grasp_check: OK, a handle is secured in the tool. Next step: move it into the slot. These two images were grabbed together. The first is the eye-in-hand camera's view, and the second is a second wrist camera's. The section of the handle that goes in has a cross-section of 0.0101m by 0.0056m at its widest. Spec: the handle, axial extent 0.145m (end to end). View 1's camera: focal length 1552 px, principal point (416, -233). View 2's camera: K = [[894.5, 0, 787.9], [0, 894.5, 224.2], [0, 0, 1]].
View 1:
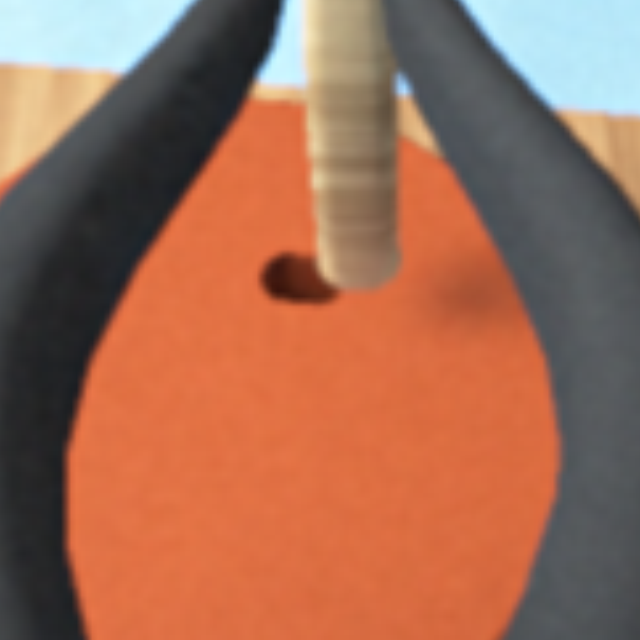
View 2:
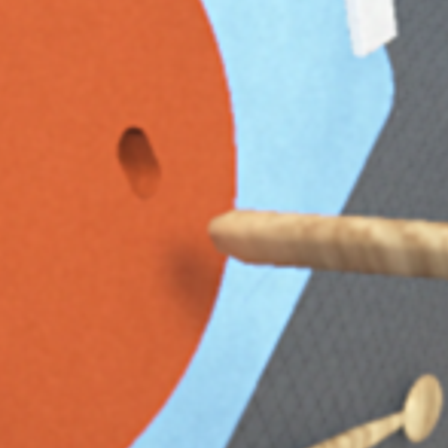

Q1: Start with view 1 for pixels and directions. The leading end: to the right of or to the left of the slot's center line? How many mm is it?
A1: right, 7.6 mm
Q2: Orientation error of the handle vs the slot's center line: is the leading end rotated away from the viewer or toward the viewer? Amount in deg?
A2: away, 2 deg
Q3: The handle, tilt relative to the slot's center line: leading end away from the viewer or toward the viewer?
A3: away
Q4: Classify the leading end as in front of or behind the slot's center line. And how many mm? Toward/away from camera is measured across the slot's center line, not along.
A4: in front, 7.4 mm
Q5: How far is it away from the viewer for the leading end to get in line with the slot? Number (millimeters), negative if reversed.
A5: 7.4
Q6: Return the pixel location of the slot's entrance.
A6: (303, 278)
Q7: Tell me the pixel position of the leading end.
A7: (361, 278)
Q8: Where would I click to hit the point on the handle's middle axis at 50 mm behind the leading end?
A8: (349, 53)
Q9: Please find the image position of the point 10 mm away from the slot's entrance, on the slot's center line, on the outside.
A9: (299, 239)
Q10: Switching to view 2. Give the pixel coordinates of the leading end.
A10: (218, 235)
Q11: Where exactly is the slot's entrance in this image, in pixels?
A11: (140, 163)
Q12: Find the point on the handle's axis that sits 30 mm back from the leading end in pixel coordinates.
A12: (411, 249)
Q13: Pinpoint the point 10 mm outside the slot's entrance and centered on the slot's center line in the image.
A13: (206, 166)
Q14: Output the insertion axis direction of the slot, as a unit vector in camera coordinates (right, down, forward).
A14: [-1.00, -0.05, -0.05]
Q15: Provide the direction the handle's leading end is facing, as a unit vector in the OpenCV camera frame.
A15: [-1.00, -0.07, -0.01]
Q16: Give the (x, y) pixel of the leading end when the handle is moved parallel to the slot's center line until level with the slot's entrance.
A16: (140, 232)
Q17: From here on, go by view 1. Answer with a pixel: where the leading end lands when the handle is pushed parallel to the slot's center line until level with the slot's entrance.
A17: (362, 324)
